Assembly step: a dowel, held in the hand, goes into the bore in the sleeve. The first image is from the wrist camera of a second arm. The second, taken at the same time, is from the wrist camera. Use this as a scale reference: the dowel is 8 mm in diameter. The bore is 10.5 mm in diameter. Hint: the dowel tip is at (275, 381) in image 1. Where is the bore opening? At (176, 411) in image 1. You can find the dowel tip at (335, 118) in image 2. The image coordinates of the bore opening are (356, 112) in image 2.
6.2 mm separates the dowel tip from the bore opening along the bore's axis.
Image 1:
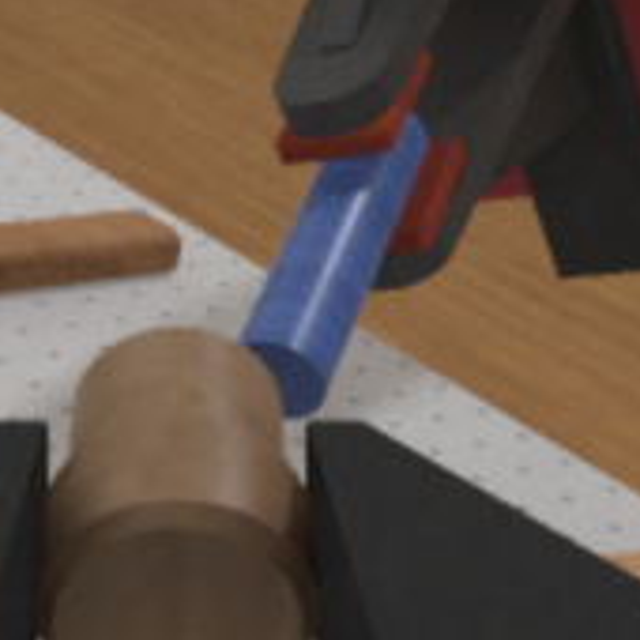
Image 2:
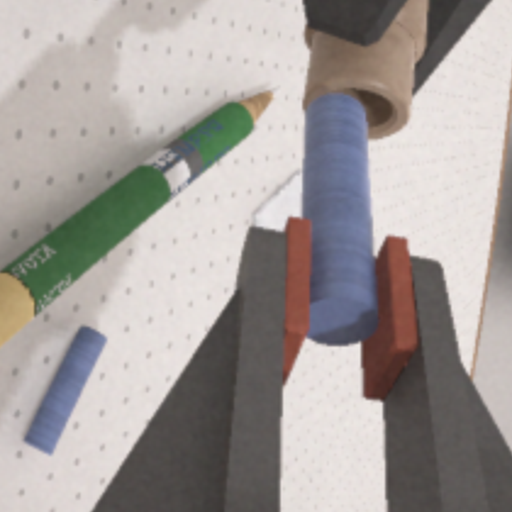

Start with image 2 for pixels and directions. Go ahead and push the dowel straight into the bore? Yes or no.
No. Tilt the dowel's rear end 5° left and 20° to the far side, pivoting on its tip. Shift the dowel 3 mm right and 7 mm to the far side. Then slide it straight in.
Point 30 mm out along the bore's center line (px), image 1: (176, 210)
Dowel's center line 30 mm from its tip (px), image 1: (374, 158)
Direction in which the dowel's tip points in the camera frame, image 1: [-0.32, 0.63, -0.71]
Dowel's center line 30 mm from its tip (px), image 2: (337, 298)
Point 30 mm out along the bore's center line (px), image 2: (332, 312)
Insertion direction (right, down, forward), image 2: [0.11, -0.89, 0.44]
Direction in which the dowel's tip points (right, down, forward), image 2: [-0.01, -0.70, 0.71]
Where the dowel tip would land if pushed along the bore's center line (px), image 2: (340, 80)
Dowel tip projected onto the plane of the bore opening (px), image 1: (279, 428)
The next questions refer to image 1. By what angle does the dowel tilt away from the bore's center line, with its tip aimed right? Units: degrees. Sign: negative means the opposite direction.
-19
